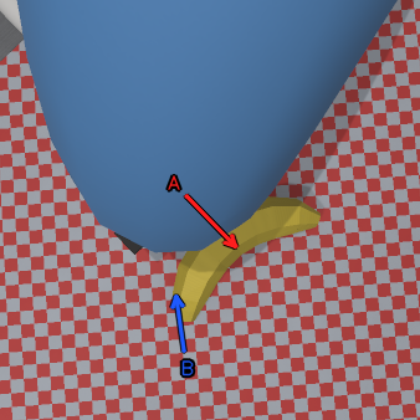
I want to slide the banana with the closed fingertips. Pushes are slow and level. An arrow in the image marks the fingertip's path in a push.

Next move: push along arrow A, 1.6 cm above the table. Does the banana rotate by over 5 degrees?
No.
